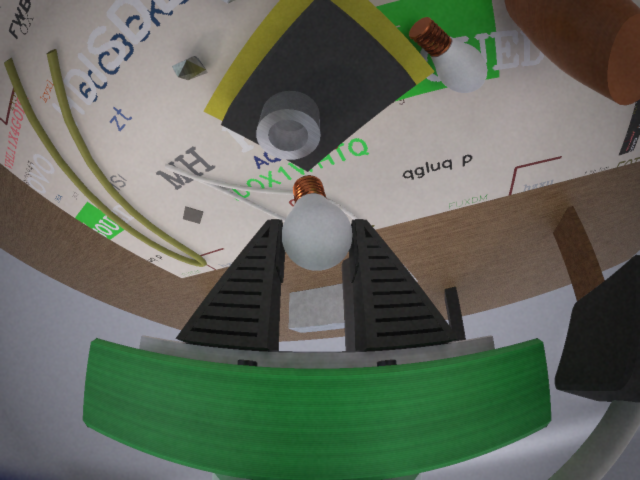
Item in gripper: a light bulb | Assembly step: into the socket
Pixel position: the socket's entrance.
(288, 136)
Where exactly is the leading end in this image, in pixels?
(307, 187)
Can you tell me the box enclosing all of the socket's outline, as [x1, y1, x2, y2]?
[268, 119, 308, 151]
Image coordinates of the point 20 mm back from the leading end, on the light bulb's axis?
(313, 216)
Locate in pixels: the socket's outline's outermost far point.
(287, 151)
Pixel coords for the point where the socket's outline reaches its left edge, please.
(268, 135)
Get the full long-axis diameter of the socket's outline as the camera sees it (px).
40
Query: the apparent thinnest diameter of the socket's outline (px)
31
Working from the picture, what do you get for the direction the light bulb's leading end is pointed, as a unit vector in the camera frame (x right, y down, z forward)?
[-0.14, -0.74, 0.66]
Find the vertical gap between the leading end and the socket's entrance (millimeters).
2
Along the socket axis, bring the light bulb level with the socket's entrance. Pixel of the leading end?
(307, 184)
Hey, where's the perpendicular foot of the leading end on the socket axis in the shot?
(287, 138)
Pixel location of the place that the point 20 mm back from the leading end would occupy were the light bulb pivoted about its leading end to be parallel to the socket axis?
(307, 223)
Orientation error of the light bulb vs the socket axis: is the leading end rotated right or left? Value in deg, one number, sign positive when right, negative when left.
-6
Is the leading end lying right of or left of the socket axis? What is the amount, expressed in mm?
9 mm right
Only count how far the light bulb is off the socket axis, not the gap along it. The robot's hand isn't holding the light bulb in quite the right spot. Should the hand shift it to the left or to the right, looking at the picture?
It should shift it to the left.
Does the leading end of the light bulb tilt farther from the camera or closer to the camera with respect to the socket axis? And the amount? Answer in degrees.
12° farther
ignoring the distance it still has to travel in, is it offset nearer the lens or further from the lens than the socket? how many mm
further from the lens, 27 mm
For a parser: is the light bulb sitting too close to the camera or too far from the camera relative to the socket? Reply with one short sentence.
It is too far from the camera.
